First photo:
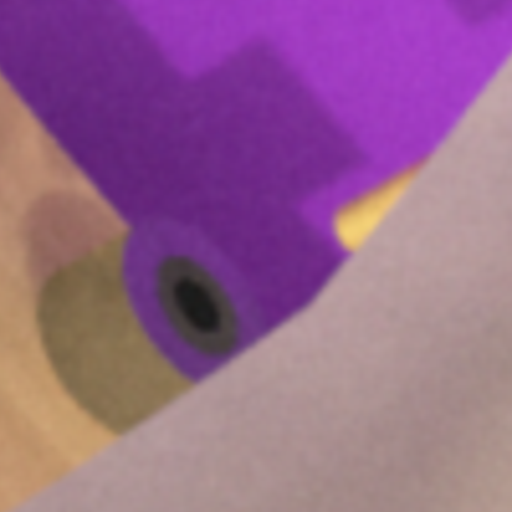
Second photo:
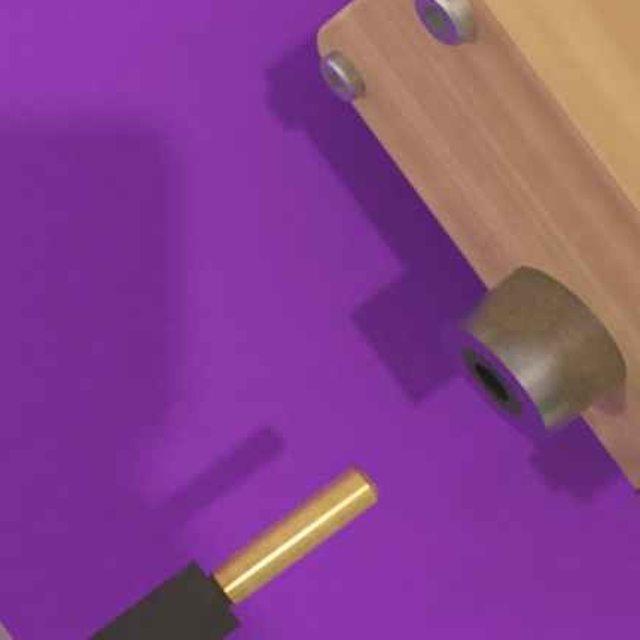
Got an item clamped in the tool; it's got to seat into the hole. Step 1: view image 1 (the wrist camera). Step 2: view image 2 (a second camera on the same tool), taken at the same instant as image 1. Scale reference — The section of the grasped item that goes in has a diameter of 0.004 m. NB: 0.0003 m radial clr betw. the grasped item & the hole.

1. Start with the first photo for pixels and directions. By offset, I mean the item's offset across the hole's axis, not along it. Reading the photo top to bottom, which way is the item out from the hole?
Toward the bottom
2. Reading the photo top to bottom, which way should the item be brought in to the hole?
Toward the top
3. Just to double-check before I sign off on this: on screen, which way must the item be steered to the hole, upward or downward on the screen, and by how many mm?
Upward, 1 mm
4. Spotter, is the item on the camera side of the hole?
Yes
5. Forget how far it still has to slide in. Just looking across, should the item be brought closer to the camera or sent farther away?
farther away
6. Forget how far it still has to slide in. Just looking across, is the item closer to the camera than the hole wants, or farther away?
closer
